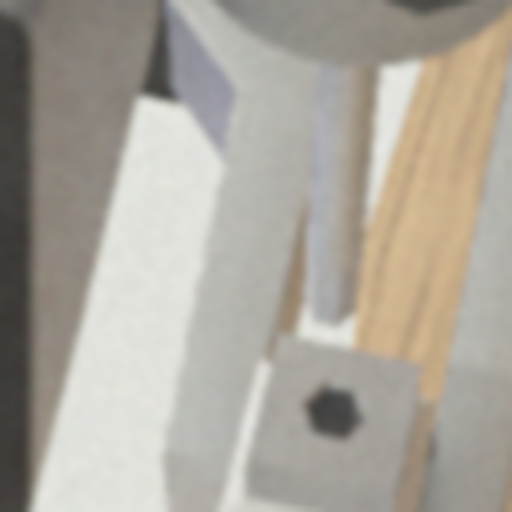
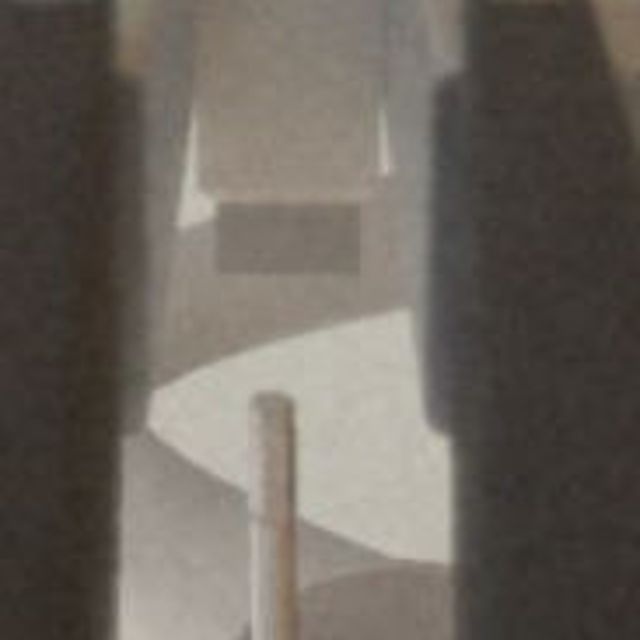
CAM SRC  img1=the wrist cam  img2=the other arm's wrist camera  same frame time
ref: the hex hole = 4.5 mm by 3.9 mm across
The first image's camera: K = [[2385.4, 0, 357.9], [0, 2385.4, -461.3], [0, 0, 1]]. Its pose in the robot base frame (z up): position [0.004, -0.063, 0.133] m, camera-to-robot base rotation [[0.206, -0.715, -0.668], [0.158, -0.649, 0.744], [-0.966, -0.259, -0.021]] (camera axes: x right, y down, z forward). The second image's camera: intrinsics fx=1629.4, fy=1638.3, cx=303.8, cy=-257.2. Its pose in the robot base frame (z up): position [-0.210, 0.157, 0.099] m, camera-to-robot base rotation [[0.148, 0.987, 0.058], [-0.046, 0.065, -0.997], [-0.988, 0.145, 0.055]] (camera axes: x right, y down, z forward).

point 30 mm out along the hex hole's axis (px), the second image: x=285, y=606
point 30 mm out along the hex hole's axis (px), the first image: x=356, y=183
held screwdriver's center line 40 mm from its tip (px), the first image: x=352, y=30
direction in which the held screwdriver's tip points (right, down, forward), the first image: [-0.04, 0.65, 0.76]
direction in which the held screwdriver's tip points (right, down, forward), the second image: [-0.01, -0.98, -0.20]

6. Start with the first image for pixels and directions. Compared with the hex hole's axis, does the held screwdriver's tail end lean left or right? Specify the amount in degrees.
0°

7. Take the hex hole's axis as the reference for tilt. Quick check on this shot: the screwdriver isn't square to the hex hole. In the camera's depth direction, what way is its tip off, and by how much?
Away from the camera, 8°
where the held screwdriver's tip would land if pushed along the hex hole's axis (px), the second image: x=272, y=256
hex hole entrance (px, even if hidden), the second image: x=287, y=249
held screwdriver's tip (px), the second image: x=271, y=400
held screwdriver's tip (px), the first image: x=331, y=304
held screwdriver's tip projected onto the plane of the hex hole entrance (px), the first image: x=323, y=388
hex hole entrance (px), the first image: x=335, y=411
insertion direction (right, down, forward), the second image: [0.01, -1.00, -0.07]
